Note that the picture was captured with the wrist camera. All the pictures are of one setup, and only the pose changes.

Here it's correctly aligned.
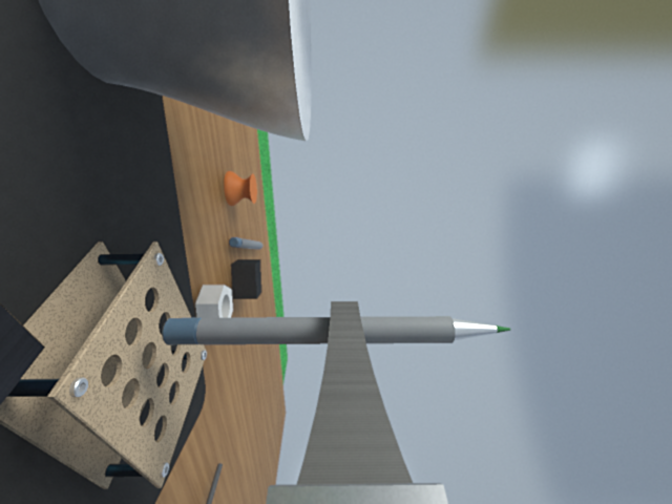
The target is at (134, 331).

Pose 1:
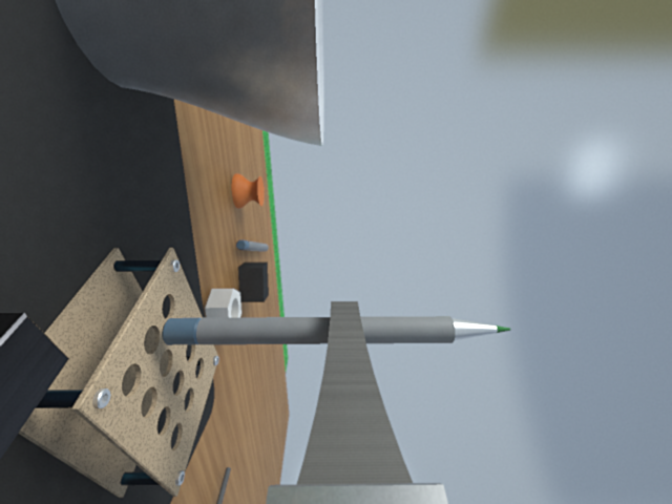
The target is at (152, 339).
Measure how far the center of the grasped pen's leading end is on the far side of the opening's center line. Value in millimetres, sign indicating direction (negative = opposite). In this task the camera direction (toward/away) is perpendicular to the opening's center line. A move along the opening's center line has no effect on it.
1

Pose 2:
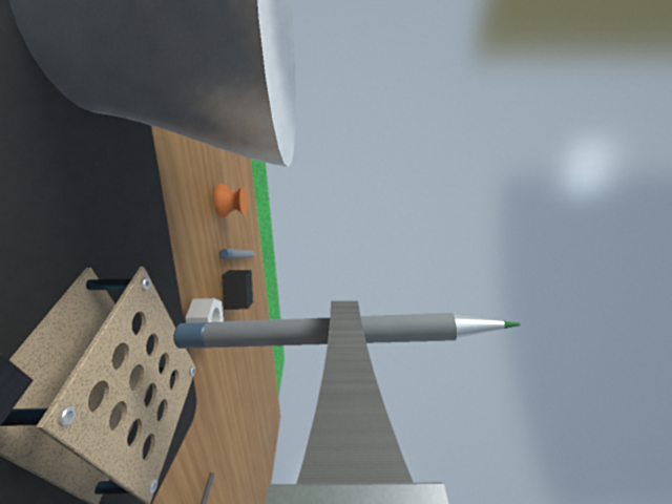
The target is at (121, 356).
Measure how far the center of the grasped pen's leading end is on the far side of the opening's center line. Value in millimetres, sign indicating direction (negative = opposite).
2

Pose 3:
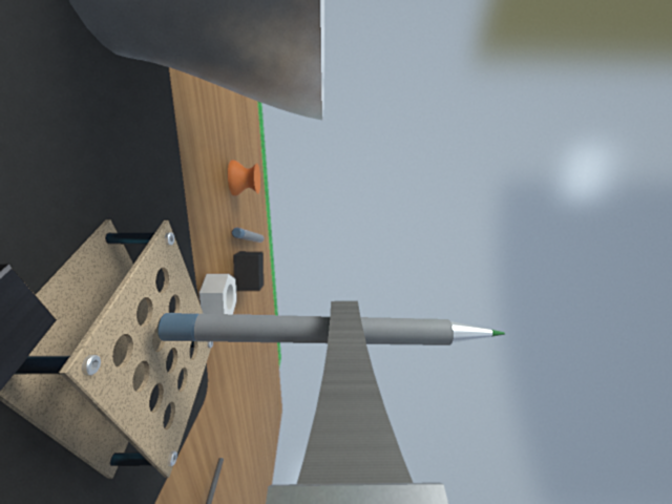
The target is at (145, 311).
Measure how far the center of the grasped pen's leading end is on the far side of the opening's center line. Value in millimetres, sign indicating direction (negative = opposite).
3

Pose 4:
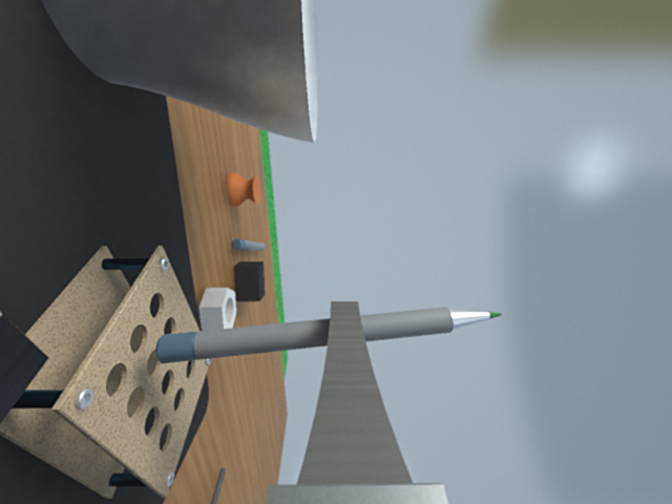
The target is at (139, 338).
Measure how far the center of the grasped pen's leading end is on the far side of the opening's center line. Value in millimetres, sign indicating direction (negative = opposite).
-3

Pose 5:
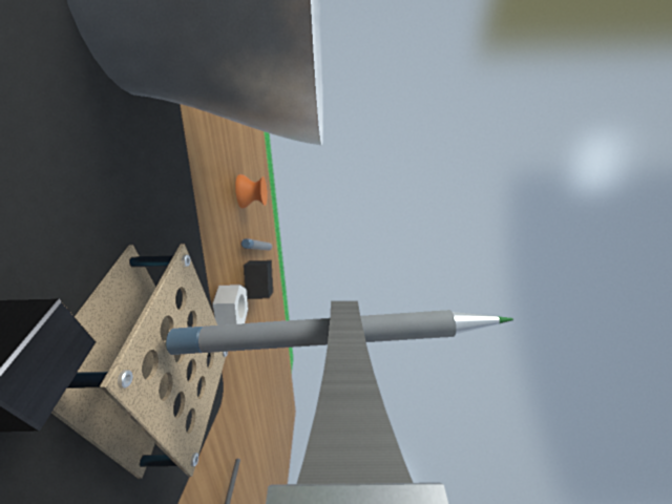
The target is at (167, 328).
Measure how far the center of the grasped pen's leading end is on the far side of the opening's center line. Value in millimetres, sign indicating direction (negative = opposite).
-5

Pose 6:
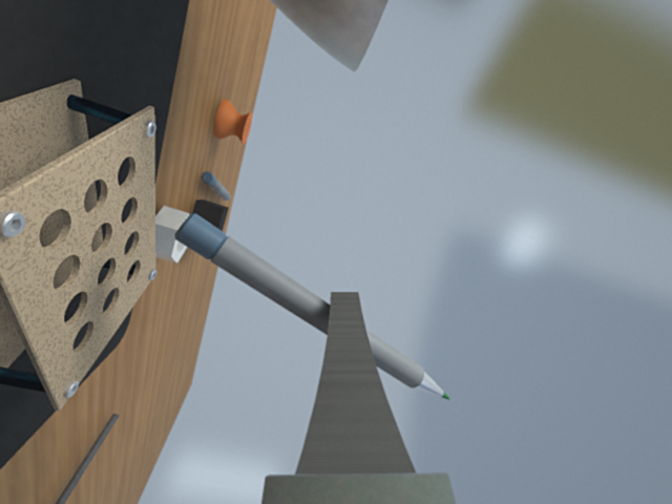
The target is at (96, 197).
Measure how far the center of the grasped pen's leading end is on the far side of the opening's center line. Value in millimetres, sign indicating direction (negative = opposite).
4

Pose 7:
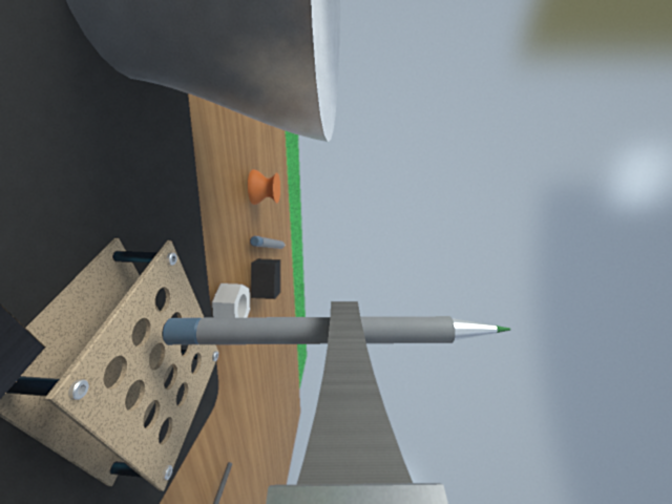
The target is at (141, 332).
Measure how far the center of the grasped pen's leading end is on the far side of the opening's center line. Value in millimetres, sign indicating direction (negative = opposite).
3
